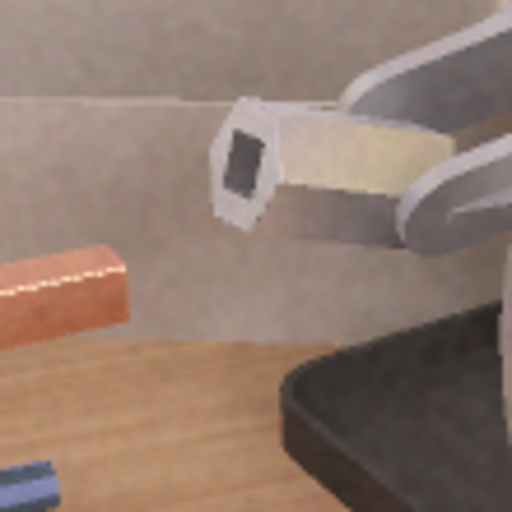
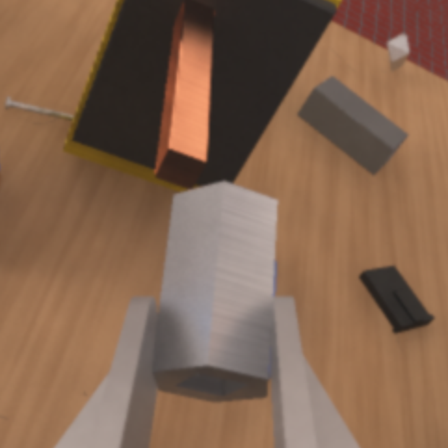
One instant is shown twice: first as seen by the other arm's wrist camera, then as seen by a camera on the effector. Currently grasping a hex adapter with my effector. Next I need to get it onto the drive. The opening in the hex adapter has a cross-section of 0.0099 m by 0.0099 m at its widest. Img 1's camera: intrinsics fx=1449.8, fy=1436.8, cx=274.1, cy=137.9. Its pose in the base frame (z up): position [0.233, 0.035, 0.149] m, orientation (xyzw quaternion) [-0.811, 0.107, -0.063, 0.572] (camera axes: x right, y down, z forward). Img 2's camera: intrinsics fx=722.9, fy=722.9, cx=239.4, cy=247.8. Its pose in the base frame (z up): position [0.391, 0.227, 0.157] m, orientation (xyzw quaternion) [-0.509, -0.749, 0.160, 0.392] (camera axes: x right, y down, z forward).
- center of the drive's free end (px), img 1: (117, 282)
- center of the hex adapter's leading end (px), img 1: (243, 164)
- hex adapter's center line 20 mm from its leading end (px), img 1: (345, 177)
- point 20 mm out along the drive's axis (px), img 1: (238, 256)
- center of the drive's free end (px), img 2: (180, 169)
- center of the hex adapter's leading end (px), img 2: (226, 211)
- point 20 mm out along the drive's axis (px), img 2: (174, 229)
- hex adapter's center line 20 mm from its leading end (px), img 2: (218, 304)
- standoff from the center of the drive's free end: 24 mm
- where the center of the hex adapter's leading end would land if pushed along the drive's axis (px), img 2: (228, 138)
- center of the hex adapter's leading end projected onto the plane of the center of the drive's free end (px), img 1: (98, 191)
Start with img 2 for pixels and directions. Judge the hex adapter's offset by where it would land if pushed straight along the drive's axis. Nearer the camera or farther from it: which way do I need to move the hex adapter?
Farther from it.
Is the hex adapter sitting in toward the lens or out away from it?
in
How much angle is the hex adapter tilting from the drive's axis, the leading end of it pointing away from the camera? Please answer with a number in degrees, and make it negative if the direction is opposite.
-18
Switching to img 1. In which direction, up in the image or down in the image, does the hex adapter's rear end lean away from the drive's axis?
down
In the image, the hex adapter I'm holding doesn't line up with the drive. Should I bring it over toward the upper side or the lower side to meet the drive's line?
lower
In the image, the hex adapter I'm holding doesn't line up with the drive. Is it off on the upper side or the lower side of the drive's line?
upper
